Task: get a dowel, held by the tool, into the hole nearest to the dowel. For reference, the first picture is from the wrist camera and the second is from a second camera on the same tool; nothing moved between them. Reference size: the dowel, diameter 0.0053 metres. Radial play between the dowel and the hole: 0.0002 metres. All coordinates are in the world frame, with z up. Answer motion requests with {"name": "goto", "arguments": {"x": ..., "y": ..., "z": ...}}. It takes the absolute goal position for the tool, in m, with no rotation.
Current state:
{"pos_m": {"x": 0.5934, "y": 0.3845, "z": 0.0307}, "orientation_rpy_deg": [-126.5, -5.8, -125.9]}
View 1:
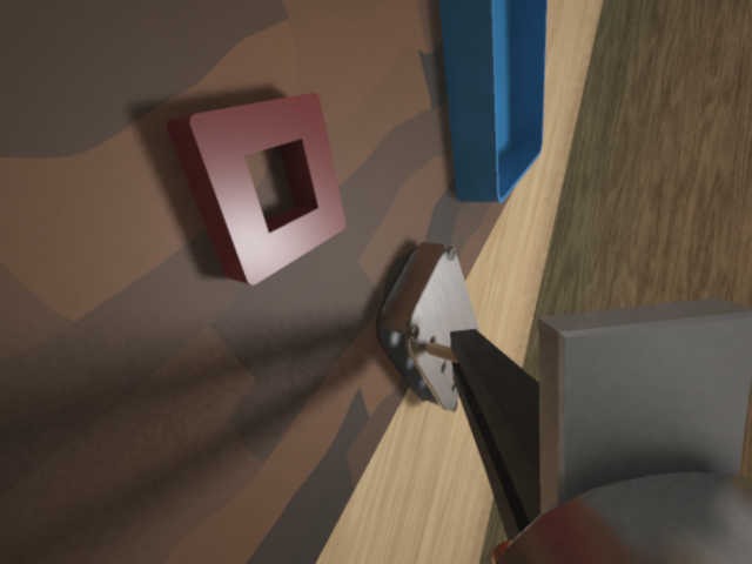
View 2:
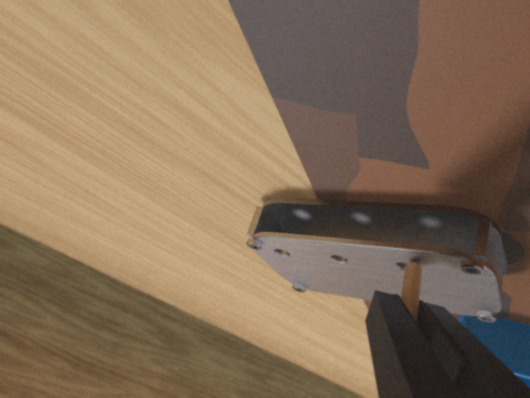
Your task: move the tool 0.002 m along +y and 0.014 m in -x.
{"name": "goto", "arguments": {"x": 0.5794, "y": 0.3865, "z": 0.0307}}

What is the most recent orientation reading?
[-126.5, -5.8, -125.9]
